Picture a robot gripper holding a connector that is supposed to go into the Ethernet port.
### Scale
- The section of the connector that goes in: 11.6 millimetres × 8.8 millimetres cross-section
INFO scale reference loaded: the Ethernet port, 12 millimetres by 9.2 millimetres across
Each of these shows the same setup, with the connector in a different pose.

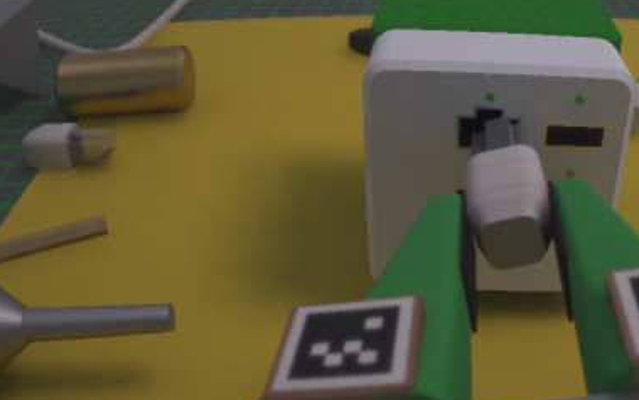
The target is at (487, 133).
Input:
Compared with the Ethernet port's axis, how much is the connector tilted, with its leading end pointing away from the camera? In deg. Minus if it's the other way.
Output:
-1.5
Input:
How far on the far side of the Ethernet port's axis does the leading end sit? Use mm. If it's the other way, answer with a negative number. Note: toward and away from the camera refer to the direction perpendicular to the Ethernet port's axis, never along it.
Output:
1.9
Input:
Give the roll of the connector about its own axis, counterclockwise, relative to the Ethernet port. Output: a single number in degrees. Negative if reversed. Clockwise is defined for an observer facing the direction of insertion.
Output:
17.4
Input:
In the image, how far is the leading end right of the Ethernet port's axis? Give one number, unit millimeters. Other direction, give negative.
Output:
3.0

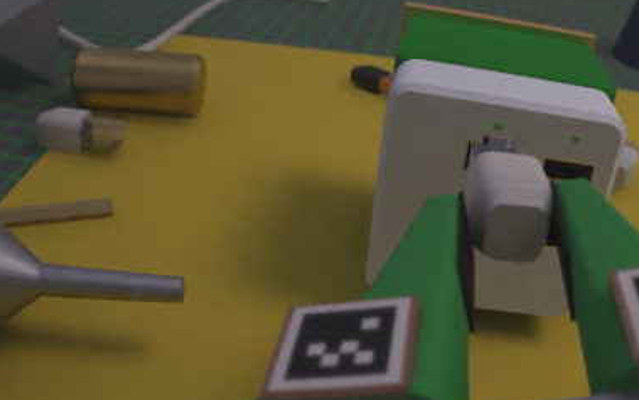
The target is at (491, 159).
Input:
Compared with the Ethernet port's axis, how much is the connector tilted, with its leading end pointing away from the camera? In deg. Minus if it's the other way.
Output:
3.7
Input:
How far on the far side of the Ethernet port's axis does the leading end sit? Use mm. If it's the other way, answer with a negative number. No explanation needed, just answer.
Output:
-5.8
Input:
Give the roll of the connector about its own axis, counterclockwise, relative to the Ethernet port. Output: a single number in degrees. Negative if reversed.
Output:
1.5
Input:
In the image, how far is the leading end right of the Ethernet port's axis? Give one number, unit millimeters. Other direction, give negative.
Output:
1.1

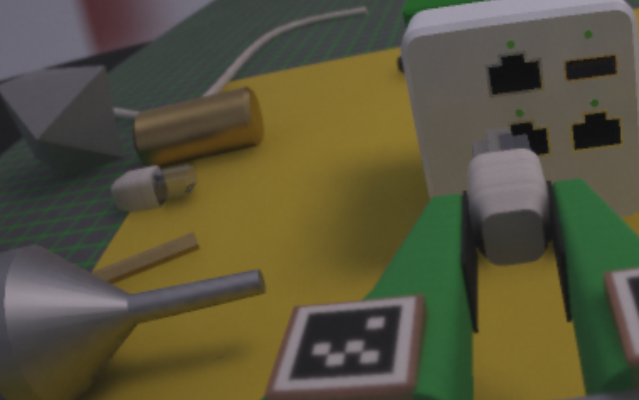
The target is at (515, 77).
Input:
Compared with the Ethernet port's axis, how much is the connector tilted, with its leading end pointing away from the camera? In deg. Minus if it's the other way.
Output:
0.1
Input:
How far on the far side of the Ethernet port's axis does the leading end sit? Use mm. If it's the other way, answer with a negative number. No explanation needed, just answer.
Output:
7.8
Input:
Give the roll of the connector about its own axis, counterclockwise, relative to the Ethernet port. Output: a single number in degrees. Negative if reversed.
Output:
-0.7
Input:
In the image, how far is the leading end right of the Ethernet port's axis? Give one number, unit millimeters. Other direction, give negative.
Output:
-5.0

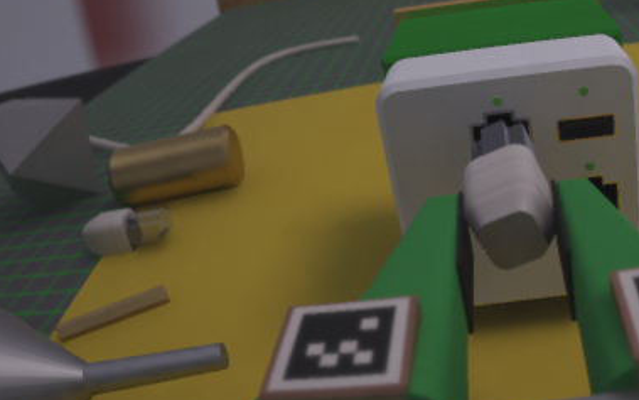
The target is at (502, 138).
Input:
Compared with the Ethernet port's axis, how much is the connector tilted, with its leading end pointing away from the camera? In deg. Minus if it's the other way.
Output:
-5.0
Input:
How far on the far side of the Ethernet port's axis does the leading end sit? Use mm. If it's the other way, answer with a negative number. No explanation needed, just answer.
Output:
-0.1
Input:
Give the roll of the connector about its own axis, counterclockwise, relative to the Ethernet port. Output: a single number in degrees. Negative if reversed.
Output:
17.6
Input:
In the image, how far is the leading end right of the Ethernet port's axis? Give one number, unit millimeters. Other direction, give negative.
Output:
0.0

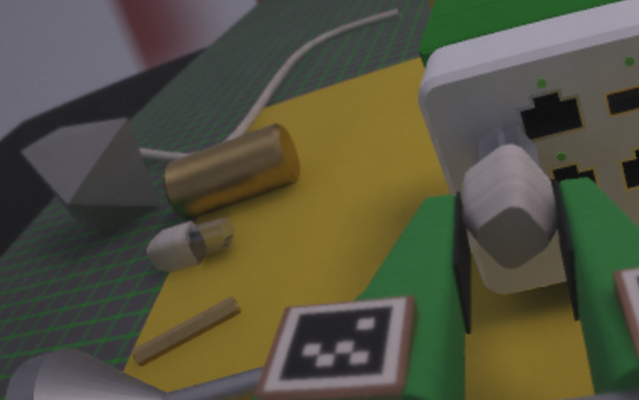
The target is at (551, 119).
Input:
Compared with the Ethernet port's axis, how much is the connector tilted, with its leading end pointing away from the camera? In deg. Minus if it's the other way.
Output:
2.3
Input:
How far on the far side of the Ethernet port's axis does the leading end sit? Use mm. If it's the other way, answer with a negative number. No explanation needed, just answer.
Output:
5.7
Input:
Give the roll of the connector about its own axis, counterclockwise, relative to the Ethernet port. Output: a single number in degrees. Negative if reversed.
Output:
23.4
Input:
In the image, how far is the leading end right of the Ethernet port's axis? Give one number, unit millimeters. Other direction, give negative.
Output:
-10.4
